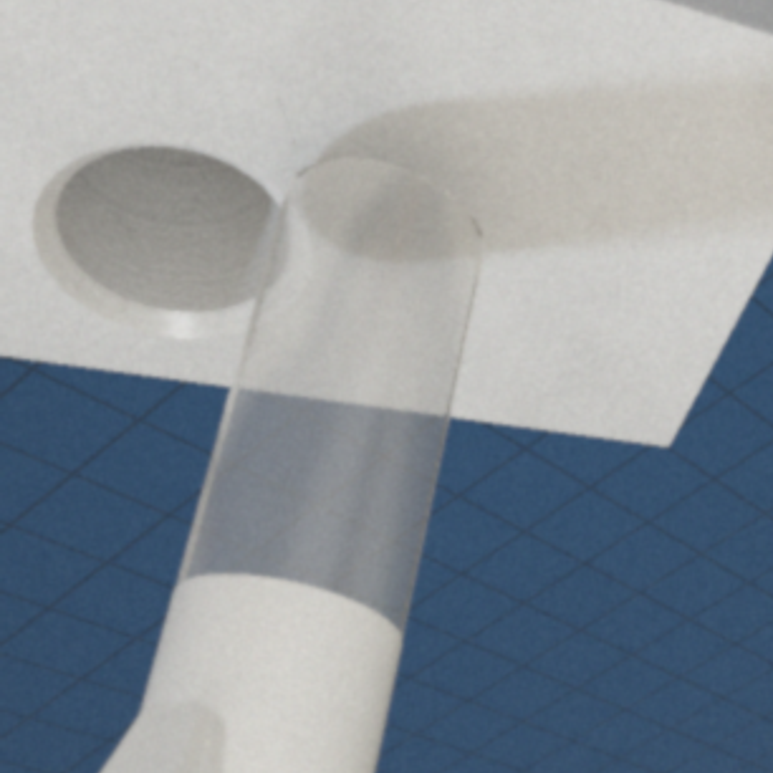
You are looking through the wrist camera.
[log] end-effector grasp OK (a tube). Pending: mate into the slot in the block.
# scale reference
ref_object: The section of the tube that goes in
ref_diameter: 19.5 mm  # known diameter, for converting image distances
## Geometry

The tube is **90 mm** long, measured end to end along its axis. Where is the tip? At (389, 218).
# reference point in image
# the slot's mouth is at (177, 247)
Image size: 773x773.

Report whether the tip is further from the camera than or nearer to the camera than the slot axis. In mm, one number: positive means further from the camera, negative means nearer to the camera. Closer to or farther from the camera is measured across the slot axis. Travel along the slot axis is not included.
-8
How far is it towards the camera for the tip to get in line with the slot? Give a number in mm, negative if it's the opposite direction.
-8
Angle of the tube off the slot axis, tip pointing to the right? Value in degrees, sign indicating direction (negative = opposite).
+16.5
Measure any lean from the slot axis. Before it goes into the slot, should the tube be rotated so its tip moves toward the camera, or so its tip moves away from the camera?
It should be rotated so its tip moves away from the camera.
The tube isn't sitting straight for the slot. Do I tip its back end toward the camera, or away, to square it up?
Toward
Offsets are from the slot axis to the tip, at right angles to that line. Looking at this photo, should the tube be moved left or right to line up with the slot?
It should be moved left.
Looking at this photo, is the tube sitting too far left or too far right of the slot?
It's sitting too far right.
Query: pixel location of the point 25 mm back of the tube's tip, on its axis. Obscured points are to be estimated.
(336, 432)
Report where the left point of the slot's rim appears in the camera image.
(57, 244)
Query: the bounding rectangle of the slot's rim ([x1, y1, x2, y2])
[56, 160, 291, 324]
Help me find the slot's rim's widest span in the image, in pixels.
238 px
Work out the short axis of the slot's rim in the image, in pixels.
160 px
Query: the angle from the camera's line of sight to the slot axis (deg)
42.0 degrees
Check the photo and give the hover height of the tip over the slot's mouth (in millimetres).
3 mm
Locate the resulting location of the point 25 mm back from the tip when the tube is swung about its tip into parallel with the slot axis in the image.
(416, 402)
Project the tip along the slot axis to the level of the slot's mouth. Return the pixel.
(385, 195)
